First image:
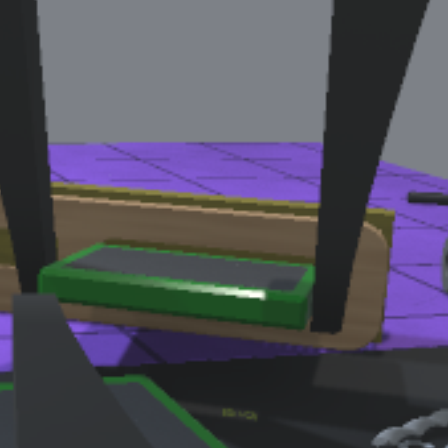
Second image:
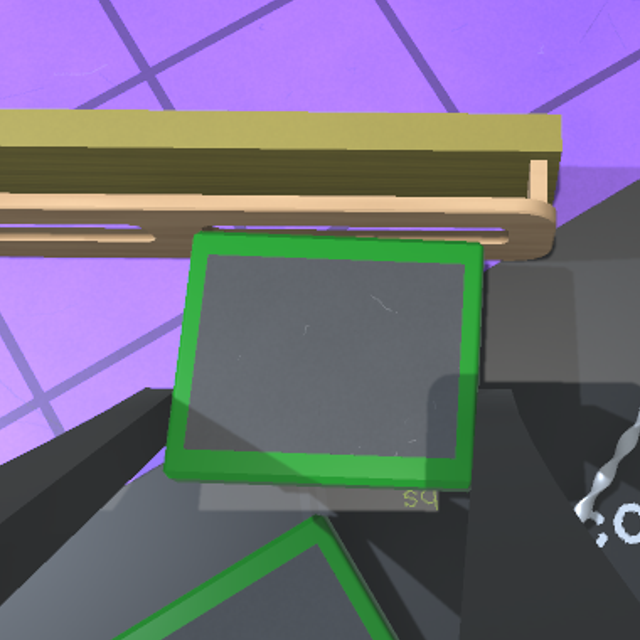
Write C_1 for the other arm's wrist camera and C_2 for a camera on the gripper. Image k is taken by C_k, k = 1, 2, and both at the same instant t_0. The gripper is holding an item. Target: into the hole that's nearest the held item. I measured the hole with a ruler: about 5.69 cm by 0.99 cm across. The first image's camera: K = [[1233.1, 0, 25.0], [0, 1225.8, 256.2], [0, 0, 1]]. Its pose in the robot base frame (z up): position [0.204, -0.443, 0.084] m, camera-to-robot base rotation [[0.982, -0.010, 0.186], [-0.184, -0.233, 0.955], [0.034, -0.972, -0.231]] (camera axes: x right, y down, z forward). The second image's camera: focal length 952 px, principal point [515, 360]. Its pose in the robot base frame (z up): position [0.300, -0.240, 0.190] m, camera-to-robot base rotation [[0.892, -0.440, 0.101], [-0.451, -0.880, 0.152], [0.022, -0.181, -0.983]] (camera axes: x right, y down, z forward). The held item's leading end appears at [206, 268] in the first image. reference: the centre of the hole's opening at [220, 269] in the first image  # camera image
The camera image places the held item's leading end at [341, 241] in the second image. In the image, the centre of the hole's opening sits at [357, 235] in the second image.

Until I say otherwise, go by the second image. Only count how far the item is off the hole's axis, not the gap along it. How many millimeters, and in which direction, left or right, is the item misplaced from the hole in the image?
3.0 mm, left

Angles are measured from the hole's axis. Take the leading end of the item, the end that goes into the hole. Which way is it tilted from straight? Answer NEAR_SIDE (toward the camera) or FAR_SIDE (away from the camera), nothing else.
FAR_SIDE

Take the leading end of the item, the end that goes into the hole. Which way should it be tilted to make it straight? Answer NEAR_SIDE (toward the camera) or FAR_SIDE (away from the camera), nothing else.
NEAR_SIDE
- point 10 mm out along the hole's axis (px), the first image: [214, 278]
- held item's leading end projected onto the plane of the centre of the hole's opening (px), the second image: [341, 235]
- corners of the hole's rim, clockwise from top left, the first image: [101, 237], [348, 260], [344, 302], [99, 277]
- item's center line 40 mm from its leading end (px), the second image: [323, 451]
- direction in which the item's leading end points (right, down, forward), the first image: [0.31, -0.12, 0.94]
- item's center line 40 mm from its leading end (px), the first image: [173, 294]
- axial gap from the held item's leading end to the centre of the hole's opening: 1.2 mm

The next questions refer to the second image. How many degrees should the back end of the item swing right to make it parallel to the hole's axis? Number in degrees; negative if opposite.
3

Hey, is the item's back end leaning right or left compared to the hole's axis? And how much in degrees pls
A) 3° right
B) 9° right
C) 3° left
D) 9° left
C
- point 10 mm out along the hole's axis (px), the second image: [356, 286]
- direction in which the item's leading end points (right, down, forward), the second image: [0.03, -0.96, 0.27]
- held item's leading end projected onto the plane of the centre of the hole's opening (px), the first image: [207, 267]
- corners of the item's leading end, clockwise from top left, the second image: [200, 230], [478, 241], [479, 250], [207, 240]

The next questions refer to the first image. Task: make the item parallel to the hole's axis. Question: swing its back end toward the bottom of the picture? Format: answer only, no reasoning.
yes

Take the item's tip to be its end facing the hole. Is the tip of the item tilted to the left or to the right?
The tip is tilted to the right.

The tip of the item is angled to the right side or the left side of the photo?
It is angled to the right side.
